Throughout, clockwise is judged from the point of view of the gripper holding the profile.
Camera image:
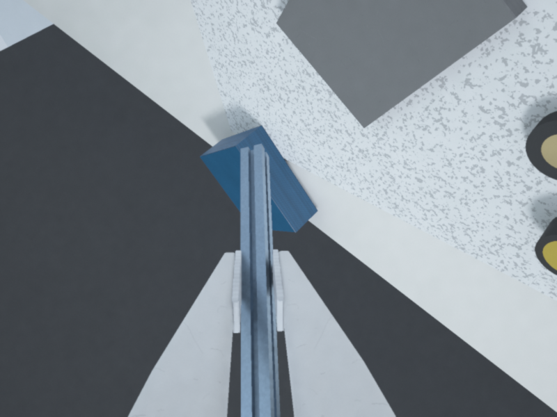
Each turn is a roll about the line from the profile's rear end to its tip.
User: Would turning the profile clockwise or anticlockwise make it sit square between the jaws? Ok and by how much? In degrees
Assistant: Clockwise, 19 deg
